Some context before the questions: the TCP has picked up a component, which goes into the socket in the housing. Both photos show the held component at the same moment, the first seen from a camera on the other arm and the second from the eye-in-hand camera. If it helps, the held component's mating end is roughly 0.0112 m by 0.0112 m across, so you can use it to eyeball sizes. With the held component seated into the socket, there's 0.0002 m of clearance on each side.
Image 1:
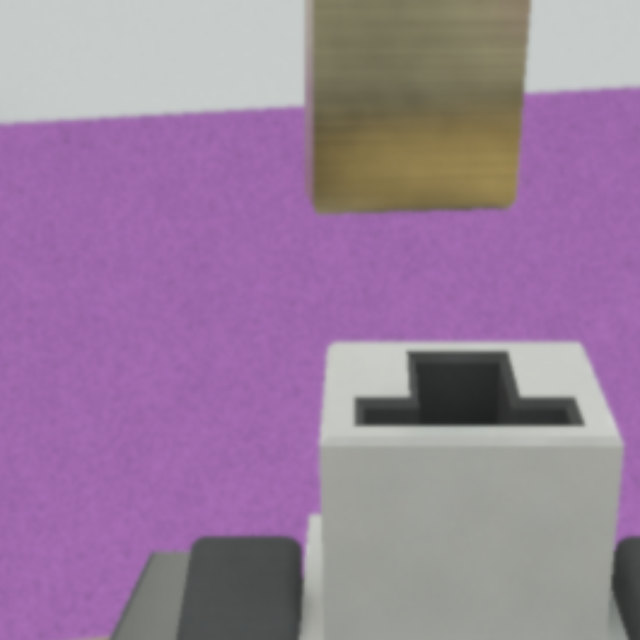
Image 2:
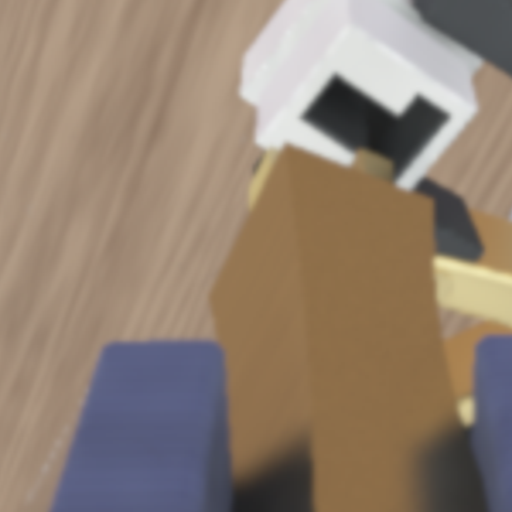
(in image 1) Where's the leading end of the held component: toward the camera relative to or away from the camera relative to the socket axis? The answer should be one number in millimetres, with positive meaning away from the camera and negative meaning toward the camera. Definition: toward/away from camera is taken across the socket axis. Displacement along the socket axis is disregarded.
4
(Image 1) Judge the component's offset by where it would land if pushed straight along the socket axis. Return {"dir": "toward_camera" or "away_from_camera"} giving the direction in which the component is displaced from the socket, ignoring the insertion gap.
{"dir": "away_from_camera"}
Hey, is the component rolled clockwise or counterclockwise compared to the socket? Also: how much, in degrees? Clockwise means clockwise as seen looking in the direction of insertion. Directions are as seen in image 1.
Counterclockwise, 11°
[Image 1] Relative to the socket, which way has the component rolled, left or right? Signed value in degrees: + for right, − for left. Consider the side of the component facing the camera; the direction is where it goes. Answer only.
11
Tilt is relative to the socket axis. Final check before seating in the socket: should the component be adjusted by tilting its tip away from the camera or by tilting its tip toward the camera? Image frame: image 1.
It should be adjusted by tilting its tip 2° toward the camera.
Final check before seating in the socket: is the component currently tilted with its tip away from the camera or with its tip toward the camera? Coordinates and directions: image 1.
It is tilted with its tip 2° away from the camera.
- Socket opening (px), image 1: x=463, y=385
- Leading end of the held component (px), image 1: x=394, y=185
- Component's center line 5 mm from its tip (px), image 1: x=397, y=94
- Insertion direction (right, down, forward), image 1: [0.00, 0.88, 0.47]
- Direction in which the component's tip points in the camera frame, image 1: [-0.02, 0.86, 0.51]
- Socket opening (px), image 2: x=366, y=128
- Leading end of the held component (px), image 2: x=312, y=185
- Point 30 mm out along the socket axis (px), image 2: x=378, y=283
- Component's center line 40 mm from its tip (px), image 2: x=340, y=446
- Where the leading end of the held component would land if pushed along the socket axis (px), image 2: x=312, y=137
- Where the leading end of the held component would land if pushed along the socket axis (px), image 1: x=393, y=363
